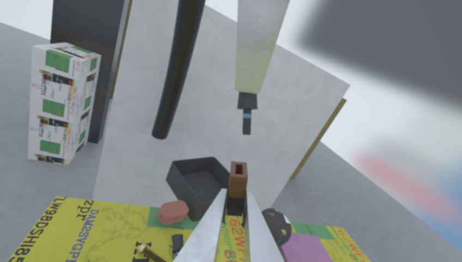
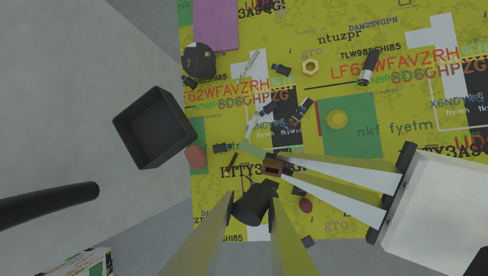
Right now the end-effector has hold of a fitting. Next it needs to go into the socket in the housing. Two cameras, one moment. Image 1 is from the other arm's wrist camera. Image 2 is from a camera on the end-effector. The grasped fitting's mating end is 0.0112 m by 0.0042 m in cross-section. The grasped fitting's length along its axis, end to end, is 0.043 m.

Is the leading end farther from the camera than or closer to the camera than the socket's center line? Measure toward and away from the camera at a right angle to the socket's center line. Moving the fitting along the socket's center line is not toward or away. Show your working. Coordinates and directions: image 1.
Image 1: leading end at [246, 134], socket at [239, 168]
Image 2: leading end at [272, 182], socket at [271, 170]
Let g be the gap along the axis, d the offset away from image 1's camera, and s the offset to the right in image 1
s ≈ 1.5 mm
In image 1 it looks 20.4 mm out along the axis: 0.84 g + 0.55 d = 20.4
In image 2 it looks 2.0 mm across the axis (right is positive): -1.0 d + 0.07 s = 2.0
Solving: g = 25.5 mm, d = -1.9 mm
Final answer: Closer
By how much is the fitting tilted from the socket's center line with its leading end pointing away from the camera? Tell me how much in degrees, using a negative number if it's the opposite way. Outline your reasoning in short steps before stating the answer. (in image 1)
If it were straight, the fitting would be seen about 67° from end-on
It's seen about 85° from end-on
Its rear end leans 85 - 67 = 18° farther from the camera, so its leading end points closer to the camera
Final answer: -18
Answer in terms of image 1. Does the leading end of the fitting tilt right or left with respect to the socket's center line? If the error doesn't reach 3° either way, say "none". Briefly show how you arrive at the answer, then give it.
Leading end at [246, 134]
20 mm back along its center line: [247, 99]
If it were straight, that would be at [250, 100]
The difference has a component of 3.4 px left
At about 1.79 px/mm, that's 3.4 / 1.79 = 1.9 mm
Its rear end leans asin(1.9 / 20) = 5° that way, so its leading end points right
Final answer: Right
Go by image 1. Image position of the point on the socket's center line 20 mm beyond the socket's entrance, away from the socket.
[242, 141]
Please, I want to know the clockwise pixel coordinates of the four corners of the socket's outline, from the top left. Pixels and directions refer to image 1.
[235, 163], [242, 164], [243, 174], [235, 173]
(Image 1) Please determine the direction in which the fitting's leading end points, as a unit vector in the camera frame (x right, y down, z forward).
[-0.03, 1.00, 0.08]
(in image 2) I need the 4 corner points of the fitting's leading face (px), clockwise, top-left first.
[266, 178], [279, 183], [278, 187], [265, 182]
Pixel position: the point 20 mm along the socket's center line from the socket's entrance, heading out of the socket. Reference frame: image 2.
[270, 180]
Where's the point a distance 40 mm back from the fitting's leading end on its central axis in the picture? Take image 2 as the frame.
[246, 212]
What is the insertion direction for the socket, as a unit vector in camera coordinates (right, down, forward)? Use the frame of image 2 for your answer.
[0.21, -0.24, 0.95]
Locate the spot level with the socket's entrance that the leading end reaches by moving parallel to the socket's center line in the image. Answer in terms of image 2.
[274, 169]
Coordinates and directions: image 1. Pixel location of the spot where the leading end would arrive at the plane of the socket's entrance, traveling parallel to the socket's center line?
[241, 170]
